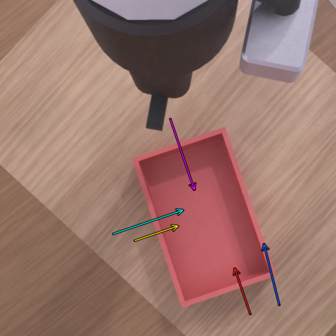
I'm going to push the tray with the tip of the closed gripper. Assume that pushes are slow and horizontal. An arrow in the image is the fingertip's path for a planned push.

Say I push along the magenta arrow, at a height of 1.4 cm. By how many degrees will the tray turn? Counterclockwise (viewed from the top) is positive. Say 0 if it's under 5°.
0
